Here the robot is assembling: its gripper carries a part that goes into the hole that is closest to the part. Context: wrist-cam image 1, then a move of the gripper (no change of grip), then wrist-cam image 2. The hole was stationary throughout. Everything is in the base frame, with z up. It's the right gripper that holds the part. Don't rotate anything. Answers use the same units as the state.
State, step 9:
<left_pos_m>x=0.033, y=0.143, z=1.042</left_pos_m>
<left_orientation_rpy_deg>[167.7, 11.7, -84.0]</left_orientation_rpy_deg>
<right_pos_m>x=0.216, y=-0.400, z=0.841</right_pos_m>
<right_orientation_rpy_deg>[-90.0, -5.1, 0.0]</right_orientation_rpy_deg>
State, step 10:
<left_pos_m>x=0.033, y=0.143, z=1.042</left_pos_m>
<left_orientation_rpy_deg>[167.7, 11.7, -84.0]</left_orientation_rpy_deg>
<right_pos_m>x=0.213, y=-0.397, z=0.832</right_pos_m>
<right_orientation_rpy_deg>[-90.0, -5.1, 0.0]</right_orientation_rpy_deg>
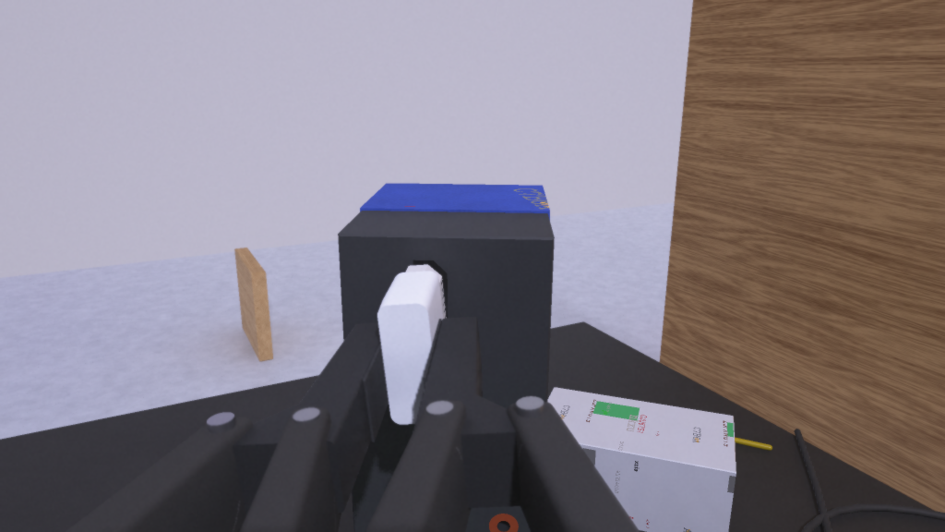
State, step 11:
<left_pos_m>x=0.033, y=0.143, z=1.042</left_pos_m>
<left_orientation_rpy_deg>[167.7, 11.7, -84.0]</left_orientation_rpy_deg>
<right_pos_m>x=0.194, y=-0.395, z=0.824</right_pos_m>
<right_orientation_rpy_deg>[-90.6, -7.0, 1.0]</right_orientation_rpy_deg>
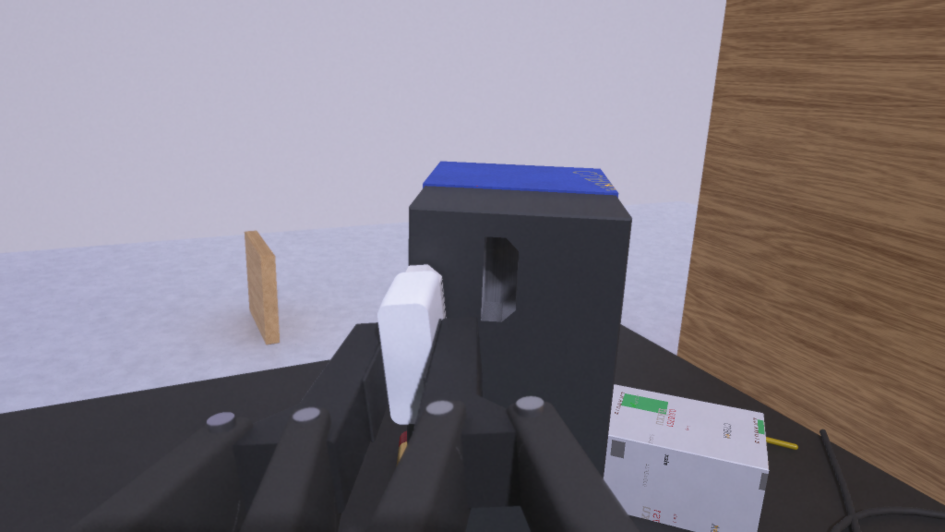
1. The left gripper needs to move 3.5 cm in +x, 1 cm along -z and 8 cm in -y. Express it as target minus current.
x=0.035, y=-0.080, z=-0.010
